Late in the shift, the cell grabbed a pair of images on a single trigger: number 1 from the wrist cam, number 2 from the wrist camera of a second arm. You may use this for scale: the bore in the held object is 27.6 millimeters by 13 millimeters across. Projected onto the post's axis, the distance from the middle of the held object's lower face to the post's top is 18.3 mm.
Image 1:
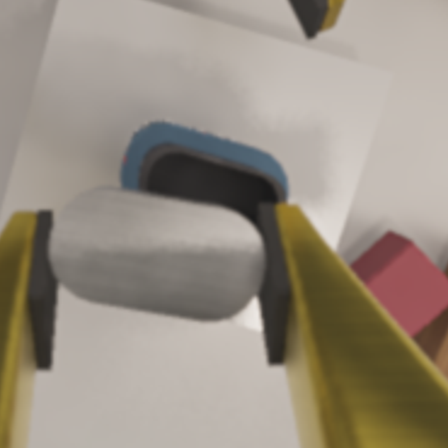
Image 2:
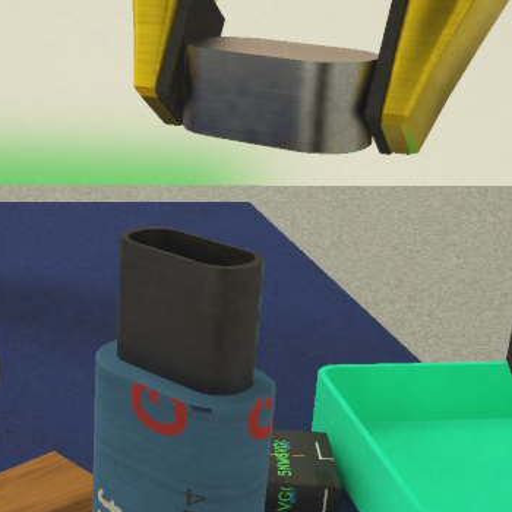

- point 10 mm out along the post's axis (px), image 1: (216,198)
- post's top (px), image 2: (190,246)
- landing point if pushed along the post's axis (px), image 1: (153,233)
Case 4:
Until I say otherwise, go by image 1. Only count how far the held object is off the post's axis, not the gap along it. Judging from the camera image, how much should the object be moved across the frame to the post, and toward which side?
10.3 mm toward the right
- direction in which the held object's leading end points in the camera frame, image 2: [-0.03, 0.91, 0.40]
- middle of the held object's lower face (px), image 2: (274,134)
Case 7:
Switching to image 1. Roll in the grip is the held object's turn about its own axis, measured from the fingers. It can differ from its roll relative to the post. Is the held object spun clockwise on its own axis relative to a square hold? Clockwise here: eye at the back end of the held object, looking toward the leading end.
yes
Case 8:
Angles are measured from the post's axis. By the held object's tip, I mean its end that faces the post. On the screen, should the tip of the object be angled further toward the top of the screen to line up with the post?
Yes
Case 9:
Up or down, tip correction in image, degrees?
Up 2.3°
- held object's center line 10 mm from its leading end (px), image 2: (278,69)
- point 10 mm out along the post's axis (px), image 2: (193,185)
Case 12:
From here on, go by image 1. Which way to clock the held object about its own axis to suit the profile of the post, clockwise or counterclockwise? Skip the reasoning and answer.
clockwise
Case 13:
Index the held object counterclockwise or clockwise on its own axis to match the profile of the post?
clockwise
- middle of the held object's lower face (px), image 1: (154,247)
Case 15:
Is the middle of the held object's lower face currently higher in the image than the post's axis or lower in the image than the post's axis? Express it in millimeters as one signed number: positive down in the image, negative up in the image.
7.1
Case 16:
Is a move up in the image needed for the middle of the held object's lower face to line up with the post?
yes
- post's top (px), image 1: (212,193)
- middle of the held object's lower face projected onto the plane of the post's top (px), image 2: (265,246)
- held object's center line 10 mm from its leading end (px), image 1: (156,254)
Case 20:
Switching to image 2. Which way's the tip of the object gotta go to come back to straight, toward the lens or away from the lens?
Toward
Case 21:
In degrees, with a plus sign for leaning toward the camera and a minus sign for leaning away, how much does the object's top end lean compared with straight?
+2.0°
